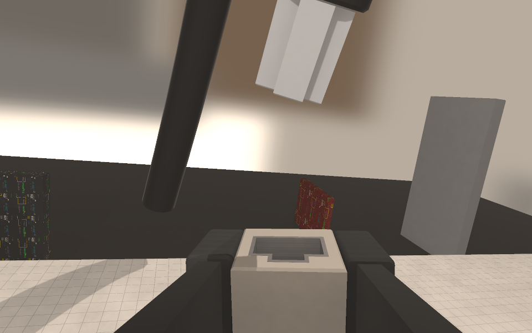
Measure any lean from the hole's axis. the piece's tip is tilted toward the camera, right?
no
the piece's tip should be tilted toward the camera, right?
yes
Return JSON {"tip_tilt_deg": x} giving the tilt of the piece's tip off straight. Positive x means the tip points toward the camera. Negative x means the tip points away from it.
{"tip_tilt_deg": -18}
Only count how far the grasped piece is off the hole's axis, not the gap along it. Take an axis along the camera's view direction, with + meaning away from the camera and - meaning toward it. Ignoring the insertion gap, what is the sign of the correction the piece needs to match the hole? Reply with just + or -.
-
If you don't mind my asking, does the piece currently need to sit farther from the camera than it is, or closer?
closer
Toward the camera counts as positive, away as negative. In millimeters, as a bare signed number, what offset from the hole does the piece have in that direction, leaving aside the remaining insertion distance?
-5.0
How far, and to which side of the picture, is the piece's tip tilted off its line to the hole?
18° to the left
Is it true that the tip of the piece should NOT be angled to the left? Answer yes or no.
yes
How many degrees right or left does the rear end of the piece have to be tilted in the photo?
18° left.
